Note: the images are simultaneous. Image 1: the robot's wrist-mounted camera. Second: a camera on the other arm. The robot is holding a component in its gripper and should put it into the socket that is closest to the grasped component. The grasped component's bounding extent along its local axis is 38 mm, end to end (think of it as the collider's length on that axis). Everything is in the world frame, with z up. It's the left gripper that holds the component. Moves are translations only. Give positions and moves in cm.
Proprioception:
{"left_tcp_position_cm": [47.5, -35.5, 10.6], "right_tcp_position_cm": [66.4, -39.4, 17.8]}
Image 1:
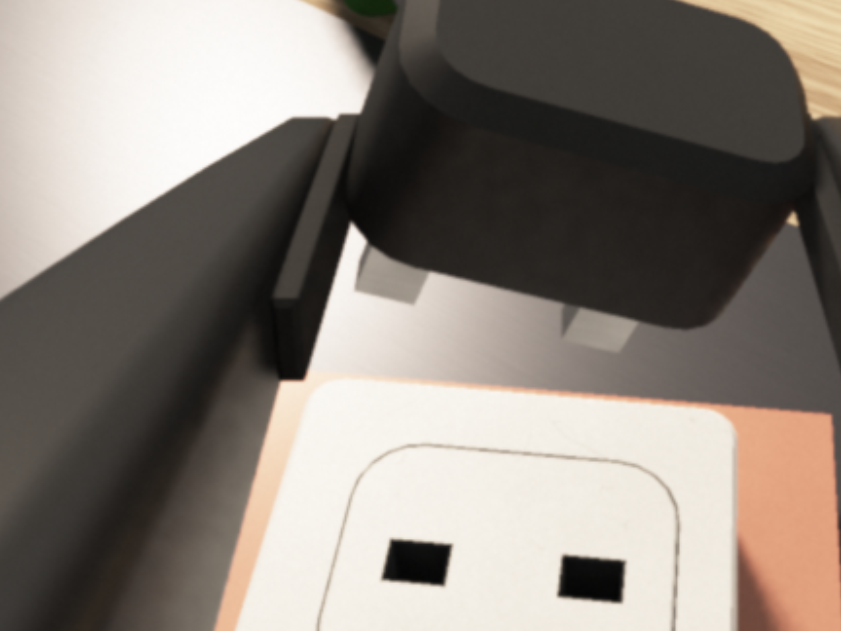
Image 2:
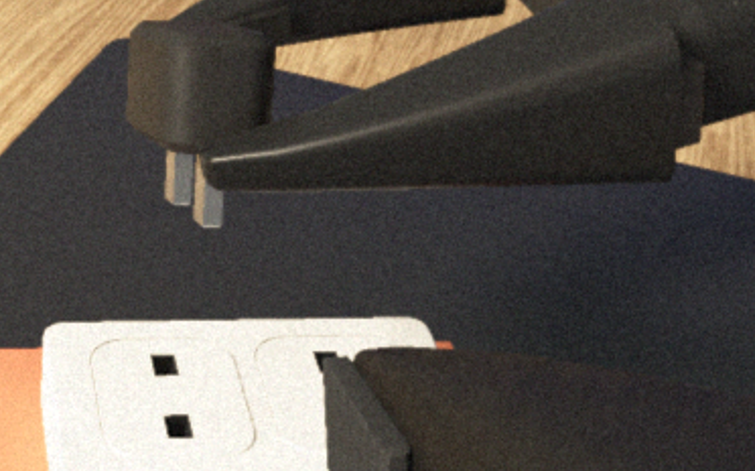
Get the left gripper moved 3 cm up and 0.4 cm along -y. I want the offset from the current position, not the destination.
[0.0, -0.4, 3.0]
